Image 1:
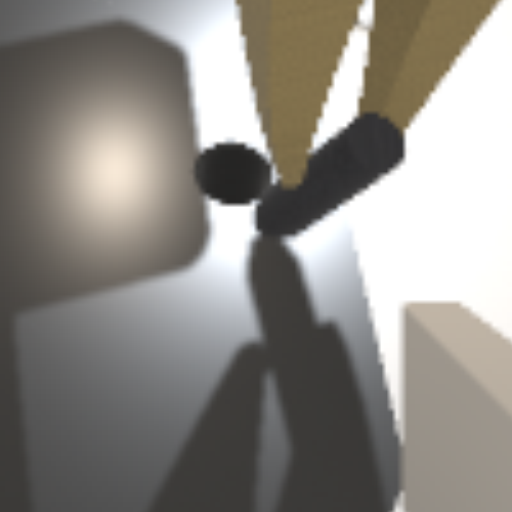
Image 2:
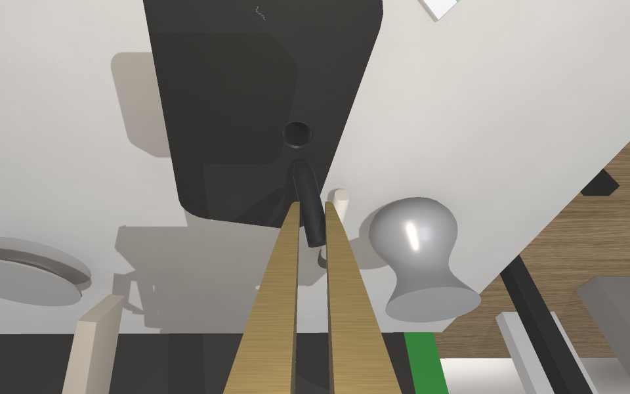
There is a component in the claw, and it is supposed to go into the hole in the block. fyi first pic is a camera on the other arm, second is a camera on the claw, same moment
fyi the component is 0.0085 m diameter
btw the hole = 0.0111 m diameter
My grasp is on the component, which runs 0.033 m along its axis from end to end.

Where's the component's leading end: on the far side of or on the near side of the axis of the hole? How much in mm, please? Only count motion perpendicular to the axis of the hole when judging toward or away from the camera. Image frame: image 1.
9.6 mm to the near side

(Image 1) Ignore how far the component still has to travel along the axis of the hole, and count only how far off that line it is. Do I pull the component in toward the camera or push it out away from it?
Push it out away from the camera, 9.6 mm.

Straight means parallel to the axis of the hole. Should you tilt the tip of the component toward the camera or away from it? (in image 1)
toward

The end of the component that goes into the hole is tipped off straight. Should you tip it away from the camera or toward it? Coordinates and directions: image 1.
toward

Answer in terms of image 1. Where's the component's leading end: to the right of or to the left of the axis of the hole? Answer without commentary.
right

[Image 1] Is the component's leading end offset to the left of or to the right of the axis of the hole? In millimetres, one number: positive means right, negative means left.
6.6

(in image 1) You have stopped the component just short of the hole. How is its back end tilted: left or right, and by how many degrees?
Right, 20.4°

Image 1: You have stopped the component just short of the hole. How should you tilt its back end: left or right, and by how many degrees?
Left, 20.4°
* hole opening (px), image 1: (233, 173)
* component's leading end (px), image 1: (269, 221)
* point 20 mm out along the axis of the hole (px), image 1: (245, 92)
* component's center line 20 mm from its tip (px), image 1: (330, 176)
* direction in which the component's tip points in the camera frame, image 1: [-0.28, 0.36, 0.89]
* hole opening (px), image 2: (297, 135)
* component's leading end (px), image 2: (300, 163)
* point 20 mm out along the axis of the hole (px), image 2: (295, 172)
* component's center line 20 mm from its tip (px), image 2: (311, 209)
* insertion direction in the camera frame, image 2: [0.00, -0.75, 0.66]
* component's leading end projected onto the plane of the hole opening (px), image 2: (301, 158)
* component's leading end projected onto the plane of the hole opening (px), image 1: (267, 231)

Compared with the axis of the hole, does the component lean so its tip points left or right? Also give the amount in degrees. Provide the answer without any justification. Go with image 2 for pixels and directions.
13.9° left

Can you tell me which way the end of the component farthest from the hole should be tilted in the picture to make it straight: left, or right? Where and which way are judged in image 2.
Left
